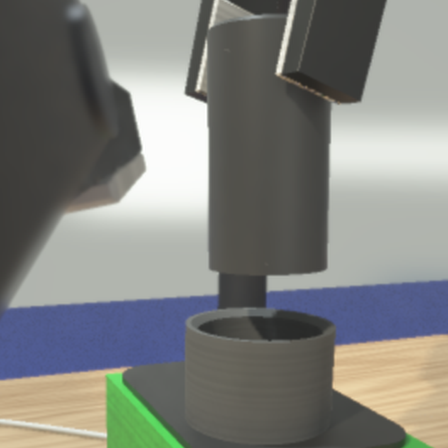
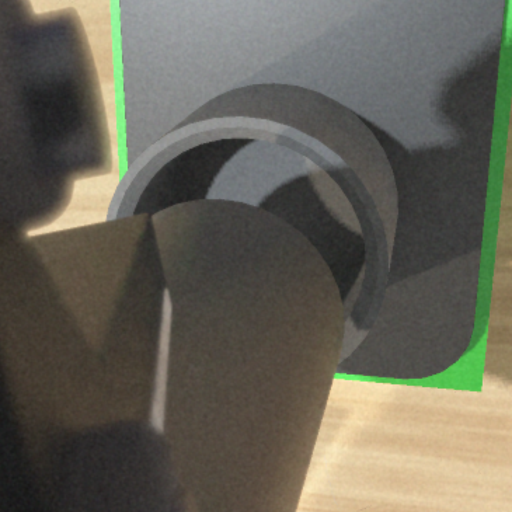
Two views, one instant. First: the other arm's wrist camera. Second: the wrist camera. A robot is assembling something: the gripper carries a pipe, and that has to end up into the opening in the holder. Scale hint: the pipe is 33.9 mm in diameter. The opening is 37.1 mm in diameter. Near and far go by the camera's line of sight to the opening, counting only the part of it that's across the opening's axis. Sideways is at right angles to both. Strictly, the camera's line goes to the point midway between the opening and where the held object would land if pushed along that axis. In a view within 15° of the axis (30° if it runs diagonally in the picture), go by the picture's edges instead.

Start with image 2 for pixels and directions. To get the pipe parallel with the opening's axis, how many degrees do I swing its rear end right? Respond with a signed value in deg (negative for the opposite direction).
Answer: 2
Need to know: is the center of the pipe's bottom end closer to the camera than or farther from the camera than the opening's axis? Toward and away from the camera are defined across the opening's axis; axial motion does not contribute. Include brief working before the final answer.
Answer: Image 2: leading end at [219, 320], opening at [241, 261]
Image 1: leading end at [267, 268], opening at [260, 323]
Let g be the gap along the axis, d the offset away from image 2's camera, and s the offset to the right in image 2
s ≈ 1.5 mm
In image 2 it looks 8.4 mm out along the axis: 0.39 g + 0.92 d - 0.01 s = 8.4
In image 1 it looks 16.0 mm out along the axis: 0.97 g - 0.23 d = 16.0
Solving: g = 17.0 mm, d = 2.0 mm
Answer: farther
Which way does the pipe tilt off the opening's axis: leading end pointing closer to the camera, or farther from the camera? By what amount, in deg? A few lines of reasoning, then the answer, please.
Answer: Leading end at [219, 320]
20 mm back along its center line: [180, 380]
If it were straight, that would be at [182, 387]
The difference has a component of 4.6 px closer to the camera
At about 7.34 px/mm, that's 4.6 / 7.34 = 0.6 mm
Its rear end leans asin(0.6 / 20) = 2° that way, so its leading end points farther from the camera
Answer: farther, 2 degrees
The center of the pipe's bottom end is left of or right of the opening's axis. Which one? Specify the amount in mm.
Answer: right, 1.5 mm
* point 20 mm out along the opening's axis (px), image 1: [262, 256]
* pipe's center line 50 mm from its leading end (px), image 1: [269, 86]
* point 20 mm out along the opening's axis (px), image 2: [211, 312]
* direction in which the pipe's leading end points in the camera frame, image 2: [0.23, -0.33, 0.92]
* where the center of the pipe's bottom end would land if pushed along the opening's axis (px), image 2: [244, 276]
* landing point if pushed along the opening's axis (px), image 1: [265, 325]
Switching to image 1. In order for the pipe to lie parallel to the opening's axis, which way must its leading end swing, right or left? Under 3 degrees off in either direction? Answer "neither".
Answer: neither
